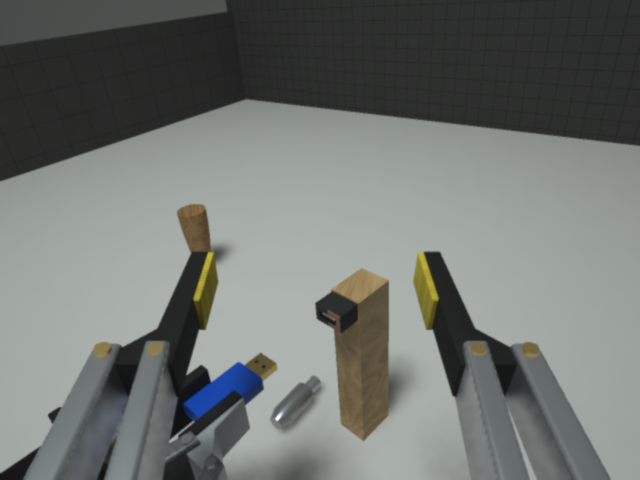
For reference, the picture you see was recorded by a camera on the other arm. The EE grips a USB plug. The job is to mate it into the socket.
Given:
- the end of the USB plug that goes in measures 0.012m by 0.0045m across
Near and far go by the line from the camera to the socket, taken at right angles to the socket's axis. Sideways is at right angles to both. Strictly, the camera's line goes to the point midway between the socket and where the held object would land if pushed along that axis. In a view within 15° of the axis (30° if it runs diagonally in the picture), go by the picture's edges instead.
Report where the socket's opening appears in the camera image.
(327, 318)
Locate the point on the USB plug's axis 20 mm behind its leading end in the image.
(238, 385)
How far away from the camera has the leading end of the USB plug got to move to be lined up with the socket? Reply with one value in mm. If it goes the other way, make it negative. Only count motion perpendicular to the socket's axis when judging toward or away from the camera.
-0.5
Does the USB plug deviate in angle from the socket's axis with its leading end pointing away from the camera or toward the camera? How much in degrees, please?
1.6° away
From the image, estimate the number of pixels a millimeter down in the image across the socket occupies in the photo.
1.8
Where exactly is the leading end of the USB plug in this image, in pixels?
(269, 360)
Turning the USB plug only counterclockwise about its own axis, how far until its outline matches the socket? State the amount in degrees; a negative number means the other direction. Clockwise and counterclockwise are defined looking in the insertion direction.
0.9
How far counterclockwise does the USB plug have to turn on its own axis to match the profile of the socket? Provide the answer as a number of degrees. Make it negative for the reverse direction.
0.9
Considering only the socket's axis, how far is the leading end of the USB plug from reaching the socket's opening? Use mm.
42.5 mm
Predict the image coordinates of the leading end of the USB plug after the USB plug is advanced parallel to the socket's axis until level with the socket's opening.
(326, 317)
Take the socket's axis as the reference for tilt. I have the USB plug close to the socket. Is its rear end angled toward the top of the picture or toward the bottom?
Bottom
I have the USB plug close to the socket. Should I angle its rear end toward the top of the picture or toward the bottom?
Top
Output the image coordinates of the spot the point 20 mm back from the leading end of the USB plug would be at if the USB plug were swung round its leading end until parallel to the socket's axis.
(237, 384)
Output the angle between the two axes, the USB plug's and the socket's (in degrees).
2.7
